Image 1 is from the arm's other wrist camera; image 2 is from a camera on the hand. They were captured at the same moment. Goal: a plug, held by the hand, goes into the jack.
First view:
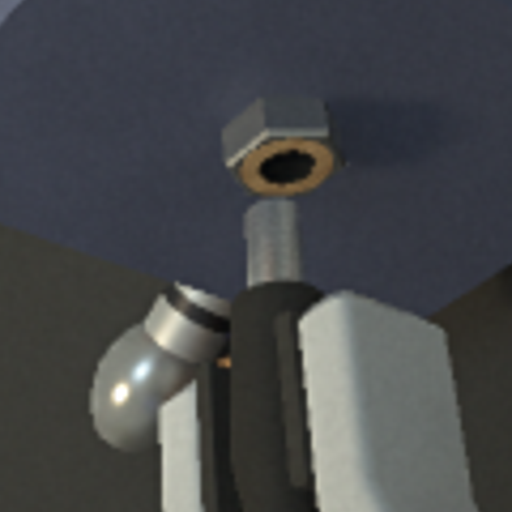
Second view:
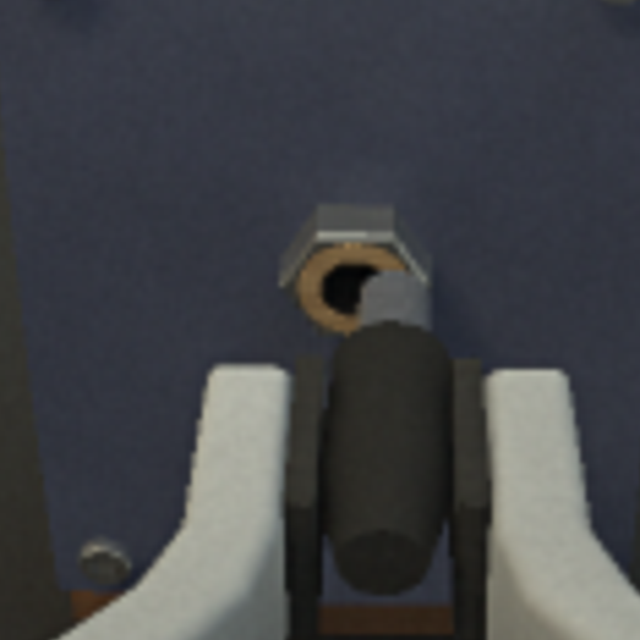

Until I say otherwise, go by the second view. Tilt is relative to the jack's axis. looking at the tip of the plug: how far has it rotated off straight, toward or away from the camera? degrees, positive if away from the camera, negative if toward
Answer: +3°

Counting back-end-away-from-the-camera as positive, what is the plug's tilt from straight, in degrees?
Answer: -3 degrees

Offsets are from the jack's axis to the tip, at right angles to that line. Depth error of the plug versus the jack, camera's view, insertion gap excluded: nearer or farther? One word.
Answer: nearer

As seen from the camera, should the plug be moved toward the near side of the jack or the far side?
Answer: far

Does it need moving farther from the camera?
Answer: Yes.

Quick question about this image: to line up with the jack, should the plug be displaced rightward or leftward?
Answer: It should be displaced leftward.
